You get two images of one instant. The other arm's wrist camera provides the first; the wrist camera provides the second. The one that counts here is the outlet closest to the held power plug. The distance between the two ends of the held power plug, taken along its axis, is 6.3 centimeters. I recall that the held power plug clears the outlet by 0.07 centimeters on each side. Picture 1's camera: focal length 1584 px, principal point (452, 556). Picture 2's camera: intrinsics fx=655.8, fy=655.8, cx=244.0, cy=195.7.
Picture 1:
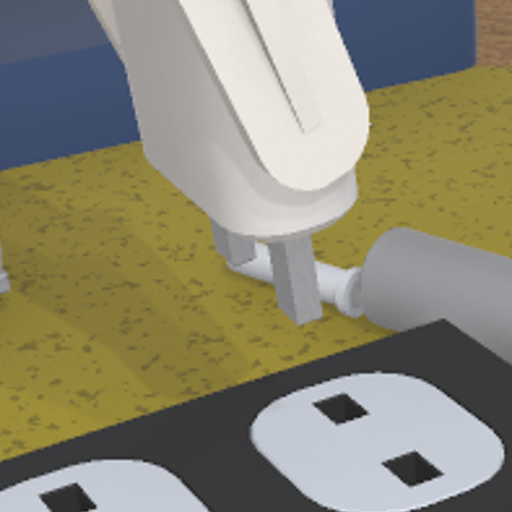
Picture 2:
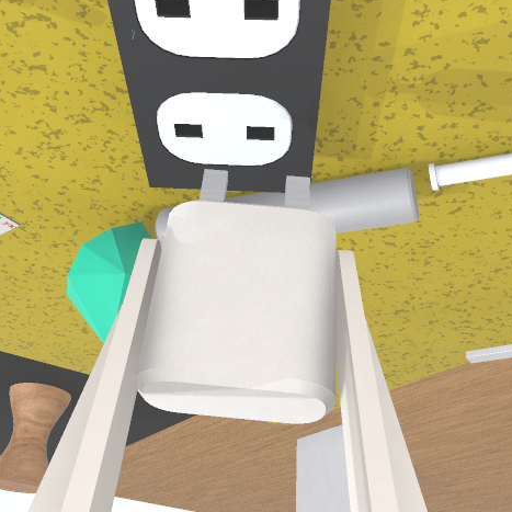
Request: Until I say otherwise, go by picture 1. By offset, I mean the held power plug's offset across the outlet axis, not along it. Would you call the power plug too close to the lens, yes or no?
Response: No

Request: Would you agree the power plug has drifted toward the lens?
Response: No

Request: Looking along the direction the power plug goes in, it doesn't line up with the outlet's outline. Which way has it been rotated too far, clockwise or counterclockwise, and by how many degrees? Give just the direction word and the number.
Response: clockwise 2

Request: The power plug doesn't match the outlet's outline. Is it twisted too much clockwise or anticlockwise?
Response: clockwise

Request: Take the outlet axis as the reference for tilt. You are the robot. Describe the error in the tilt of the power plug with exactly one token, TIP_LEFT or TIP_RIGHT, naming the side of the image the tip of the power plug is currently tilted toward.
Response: TIP_RIGHT

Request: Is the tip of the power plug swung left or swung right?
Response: It's swung right.

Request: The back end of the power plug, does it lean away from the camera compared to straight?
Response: No

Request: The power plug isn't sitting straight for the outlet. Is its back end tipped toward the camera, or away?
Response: Toward

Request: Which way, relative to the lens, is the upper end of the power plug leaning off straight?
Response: Toward the lens

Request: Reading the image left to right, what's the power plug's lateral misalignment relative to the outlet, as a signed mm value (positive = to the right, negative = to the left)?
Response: -14.1 mm
